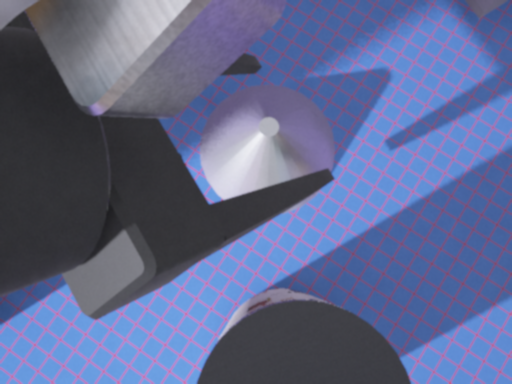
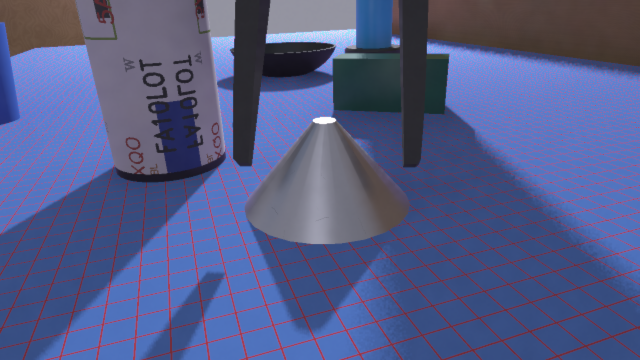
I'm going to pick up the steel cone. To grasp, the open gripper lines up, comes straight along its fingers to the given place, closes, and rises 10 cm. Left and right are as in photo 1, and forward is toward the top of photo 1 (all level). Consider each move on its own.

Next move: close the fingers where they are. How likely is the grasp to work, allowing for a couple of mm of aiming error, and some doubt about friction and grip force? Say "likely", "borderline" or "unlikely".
unlikely

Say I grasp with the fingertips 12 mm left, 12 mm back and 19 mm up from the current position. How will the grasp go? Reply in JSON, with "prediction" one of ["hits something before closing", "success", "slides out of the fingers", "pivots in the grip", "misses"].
{"prediction": "misses"}

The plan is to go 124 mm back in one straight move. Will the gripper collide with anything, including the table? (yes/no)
yes
